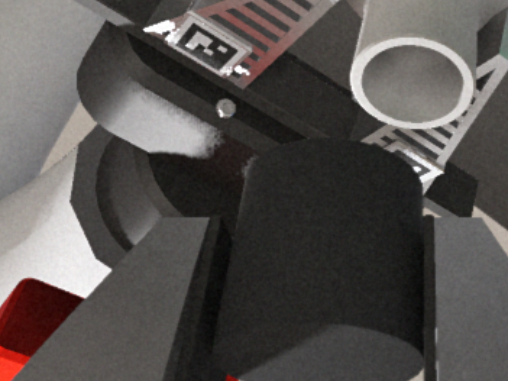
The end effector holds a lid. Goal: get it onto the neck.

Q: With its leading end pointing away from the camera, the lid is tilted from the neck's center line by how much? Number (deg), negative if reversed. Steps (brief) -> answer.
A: Leading end at (335, 189)
20 mm back along its center line: (324, 308)
If it were straight, that would be at (311, 299)
The difference has a component of 8.9 px further from the camera
At about 3.67 px/mm, that's 8.9 / 3.67 = 2.4 mm
Its back end leans asin(2.4 / 20) = 7° that way, so its leading end points nearer to the camera
=> -7

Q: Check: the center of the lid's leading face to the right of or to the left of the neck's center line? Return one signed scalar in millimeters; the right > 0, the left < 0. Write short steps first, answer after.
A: Leading end at (335, 189), neck at (412, 85)
Gap along the axis ≈ 26.6 mm
Pushed straight on, it lands at (358, 81)
Its miss has a component of 54.0 px to the left
Scale that way ≈ 5.25 px/mm
Offset = 54.0 / 5.25 = 10.3 mm
=> -10.3

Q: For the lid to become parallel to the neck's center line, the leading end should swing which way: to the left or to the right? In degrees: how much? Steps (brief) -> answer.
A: Leading end at (335, 189)
20 mm back along its center line: (324, 308)
If it were straight, that would be at (311, 299)
The difference has a component of 13.6 px to the right
At about 7.11 px/mm, that's 13.6 / 7.11 = 1.9 mm
Its back end leans asin(1.9 / 20) = 5° that way, so its leading end points to the left
=> 5° right

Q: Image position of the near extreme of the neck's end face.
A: (422, 38)

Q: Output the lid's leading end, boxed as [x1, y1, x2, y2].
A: [246, 136, 423, 232]

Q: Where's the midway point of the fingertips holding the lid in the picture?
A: (329, 243)
